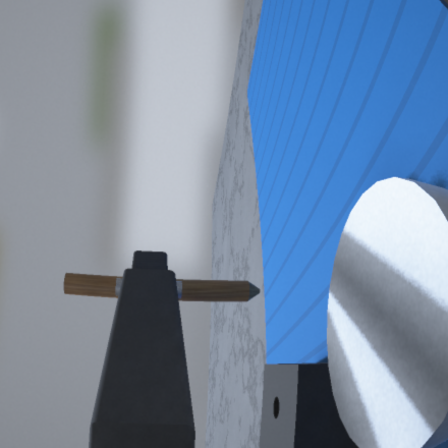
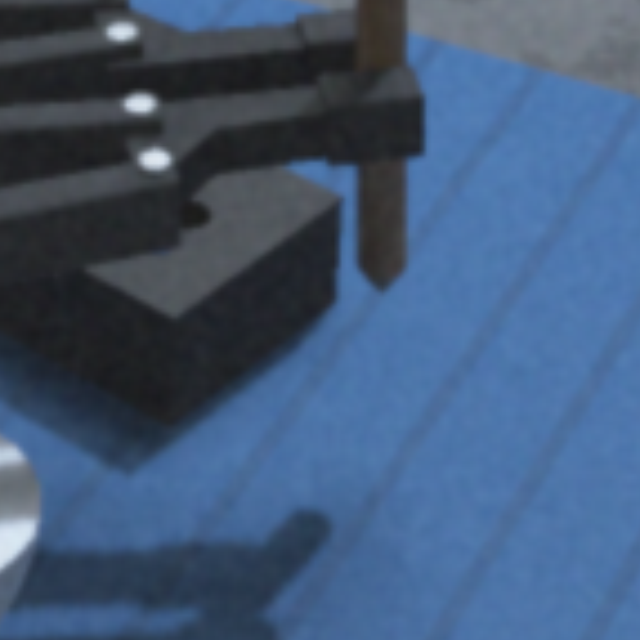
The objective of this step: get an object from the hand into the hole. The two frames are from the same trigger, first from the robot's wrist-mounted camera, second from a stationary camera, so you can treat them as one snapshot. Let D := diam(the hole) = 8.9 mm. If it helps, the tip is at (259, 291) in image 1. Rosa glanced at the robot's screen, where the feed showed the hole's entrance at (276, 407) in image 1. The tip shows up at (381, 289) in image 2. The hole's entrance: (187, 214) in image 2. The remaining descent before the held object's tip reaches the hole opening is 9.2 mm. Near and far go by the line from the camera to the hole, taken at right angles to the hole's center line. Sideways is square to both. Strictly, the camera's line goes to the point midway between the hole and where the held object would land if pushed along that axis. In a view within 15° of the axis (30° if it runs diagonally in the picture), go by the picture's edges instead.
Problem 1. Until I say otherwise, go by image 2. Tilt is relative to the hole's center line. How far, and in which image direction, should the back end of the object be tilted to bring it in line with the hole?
4° to the right

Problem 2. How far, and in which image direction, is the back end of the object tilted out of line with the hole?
4° to the left

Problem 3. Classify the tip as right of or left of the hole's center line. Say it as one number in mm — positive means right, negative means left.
33.7

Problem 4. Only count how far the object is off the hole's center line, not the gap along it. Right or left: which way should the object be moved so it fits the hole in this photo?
left

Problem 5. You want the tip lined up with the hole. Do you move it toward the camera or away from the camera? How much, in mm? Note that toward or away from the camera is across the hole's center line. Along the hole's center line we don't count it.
29.8 mm away
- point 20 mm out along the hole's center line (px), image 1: (223, 407)
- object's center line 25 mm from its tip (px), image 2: (381, 166)
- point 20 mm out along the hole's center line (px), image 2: (190, 120)
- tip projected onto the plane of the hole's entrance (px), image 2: (378, 333)
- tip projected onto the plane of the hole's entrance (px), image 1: (282, 291)

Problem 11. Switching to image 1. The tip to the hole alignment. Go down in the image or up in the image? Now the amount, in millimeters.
44.9 mm down

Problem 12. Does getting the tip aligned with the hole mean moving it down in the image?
yes
